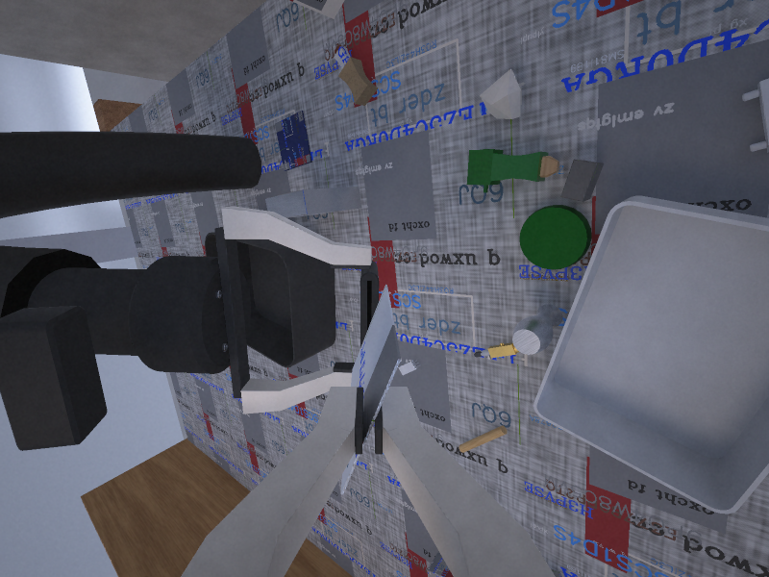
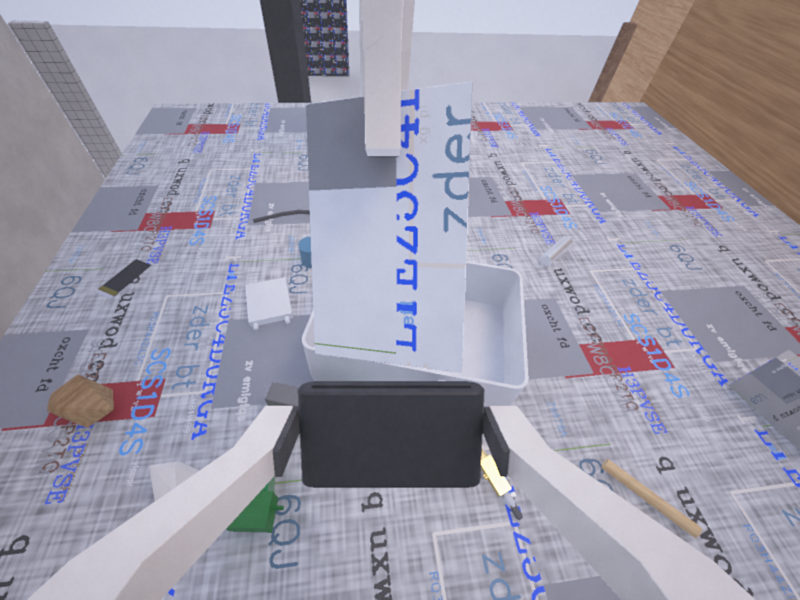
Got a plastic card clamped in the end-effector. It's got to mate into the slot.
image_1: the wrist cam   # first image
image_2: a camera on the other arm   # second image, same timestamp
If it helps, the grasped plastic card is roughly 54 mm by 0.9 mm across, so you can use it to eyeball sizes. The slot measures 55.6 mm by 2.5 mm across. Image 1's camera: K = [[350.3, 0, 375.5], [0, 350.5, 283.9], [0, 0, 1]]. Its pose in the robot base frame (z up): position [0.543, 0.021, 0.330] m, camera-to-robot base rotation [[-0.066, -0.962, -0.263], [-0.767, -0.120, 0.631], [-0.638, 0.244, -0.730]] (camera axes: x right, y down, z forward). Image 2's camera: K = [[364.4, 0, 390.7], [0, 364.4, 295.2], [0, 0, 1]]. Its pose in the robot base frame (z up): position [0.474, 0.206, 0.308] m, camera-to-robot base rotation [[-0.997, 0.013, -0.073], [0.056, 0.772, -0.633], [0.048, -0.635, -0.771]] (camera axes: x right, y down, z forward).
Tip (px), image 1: (369,328)
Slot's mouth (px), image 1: (369,326)
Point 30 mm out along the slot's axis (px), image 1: (369,349)
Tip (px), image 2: (383,362)
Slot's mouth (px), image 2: (391,386)
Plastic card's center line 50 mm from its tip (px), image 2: (383,214)
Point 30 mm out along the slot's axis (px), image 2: (391,302)
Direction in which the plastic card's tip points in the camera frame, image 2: [0.00, 0.99, 0.17]
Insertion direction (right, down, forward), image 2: [0.00, 0.99, 0.17]
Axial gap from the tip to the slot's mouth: 8.8 mm
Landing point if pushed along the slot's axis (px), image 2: (383,386)
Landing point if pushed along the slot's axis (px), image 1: (369,322)
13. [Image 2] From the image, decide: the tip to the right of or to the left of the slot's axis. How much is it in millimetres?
Left, 2.6 mm
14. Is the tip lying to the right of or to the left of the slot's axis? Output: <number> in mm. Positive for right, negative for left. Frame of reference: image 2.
-2.6
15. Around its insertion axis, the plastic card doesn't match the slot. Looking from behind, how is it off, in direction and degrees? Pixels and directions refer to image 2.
Clockwise by 20°
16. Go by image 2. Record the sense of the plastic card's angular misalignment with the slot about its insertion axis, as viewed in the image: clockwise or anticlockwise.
clockwise
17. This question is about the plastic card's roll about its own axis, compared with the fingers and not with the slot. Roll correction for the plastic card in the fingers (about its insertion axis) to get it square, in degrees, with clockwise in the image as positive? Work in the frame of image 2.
-20°
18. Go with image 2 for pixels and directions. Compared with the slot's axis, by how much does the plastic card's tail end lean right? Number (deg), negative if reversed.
0
